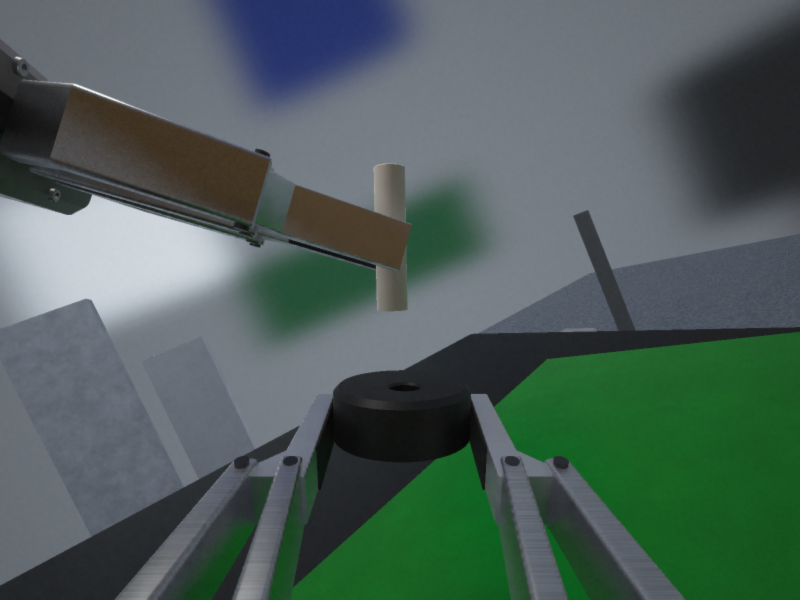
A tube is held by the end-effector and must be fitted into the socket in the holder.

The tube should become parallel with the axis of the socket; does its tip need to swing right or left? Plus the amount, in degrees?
Left, 1.1°
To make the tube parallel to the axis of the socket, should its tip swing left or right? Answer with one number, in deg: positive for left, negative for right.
1.1
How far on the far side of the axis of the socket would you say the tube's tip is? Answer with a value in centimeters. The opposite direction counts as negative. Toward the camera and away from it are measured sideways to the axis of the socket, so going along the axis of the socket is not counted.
-0.17
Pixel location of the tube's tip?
(392, 309)
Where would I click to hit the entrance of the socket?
(404, 386)
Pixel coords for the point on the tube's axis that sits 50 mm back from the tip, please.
(389, 181)
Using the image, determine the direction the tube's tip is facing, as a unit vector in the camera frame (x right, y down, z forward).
[0.02, 1.00, 0.08]
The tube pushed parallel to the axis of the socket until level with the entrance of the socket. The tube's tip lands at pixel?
(392, 387)
